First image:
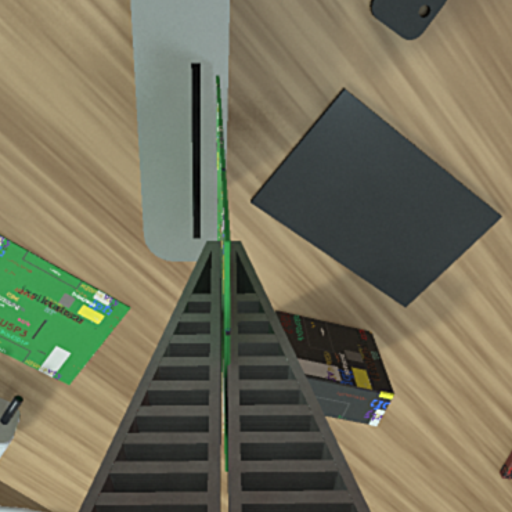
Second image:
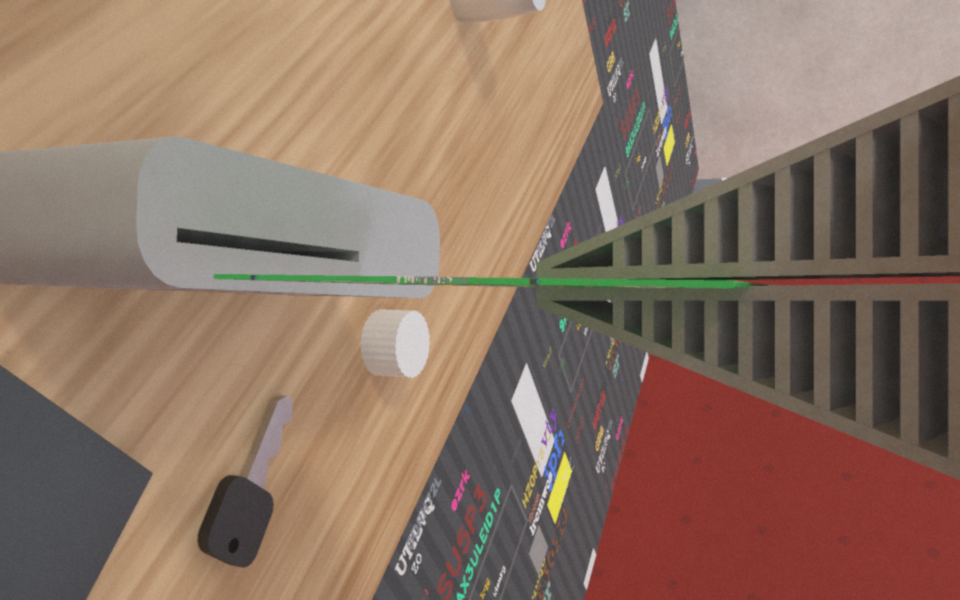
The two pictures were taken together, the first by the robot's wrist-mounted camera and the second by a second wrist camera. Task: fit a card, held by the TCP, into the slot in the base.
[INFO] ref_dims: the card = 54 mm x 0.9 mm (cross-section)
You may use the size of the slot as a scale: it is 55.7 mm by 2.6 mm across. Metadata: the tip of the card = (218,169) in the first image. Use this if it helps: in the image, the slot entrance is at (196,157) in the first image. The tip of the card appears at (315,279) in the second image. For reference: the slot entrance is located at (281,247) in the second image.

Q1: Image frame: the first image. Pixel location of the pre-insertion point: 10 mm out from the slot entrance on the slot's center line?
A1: (195,170)

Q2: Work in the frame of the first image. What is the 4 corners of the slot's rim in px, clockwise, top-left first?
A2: (191,63), (200,63), (200,238), (192,238)

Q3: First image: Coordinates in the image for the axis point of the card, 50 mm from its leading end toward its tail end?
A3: (222,262)

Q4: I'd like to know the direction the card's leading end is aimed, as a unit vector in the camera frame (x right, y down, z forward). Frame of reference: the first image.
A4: [-0.04, -0.56, 0.83]

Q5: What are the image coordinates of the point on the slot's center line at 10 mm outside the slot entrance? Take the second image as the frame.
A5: (321,247)

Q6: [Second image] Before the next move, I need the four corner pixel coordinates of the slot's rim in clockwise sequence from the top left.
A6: (176,227), (359,251), (358,262), (176,242)

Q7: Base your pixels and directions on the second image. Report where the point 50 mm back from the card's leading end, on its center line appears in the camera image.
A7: (547,283)

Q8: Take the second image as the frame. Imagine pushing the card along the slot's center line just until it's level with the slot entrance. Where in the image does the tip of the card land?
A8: (280,279)

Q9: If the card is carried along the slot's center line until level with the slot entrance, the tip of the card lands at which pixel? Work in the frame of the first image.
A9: (218,158)

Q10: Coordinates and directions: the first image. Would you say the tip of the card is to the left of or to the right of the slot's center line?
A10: Right

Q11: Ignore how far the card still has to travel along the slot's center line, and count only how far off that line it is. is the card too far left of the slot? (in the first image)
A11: no

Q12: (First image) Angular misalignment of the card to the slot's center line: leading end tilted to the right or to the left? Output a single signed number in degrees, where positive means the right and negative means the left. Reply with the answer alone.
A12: -0.2

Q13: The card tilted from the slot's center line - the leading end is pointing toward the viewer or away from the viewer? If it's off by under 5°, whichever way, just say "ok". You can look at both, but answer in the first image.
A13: ok

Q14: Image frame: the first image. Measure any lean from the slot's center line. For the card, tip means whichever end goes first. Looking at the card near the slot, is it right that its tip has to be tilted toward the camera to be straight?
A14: No

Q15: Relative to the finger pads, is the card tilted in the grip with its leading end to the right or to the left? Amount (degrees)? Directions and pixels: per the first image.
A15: Left, 1.4°

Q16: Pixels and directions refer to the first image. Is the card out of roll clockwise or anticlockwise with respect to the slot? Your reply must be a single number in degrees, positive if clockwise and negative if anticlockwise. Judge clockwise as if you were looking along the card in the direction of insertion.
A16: -1.2

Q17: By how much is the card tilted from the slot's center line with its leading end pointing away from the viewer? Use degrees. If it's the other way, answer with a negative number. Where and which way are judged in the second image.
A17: 2.1

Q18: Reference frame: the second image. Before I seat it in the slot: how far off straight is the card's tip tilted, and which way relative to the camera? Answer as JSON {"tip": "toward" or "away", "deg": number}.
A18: {"tip": "away", "deg": 2.1}

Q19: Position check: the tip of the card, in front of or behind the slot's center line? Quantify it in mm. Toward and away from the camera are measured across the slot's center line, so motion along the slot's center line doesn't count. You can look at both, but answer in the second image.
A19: In front, 0.4 mm

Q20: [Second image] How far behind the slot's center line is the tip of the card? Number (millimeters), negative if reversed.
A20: -0.4

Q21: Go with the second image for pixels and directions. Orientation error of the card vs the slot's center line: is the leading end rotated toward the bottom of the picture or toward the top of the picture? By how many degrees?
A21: Up, 0.1°
